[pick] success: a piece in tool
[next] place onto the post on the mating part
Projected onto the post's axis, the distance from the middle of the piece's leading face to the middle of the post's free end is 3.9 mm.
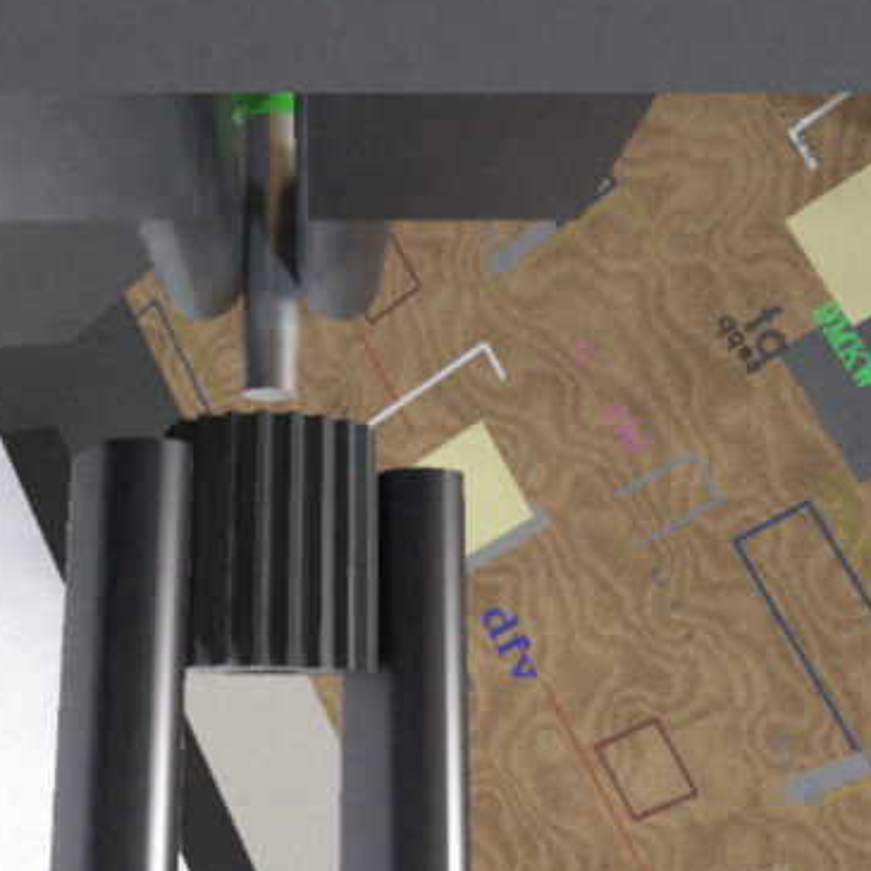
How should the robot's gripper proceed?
It's lined up and straight, so push it straight on.
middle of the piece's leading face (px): x=270, y=433
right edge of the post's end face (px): x=297, y=394
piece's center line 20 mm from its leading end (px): x=266, y=644
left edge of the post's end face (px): x=241, y=394
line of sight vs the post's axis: 77.1°
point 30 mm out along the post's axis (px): x=267, y=712
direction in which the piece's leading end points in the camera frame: [0.01, -0.96, 0.27]
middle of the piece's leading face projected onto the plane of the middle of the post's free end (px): x=270, y=394
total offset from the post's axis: 0.3 mm
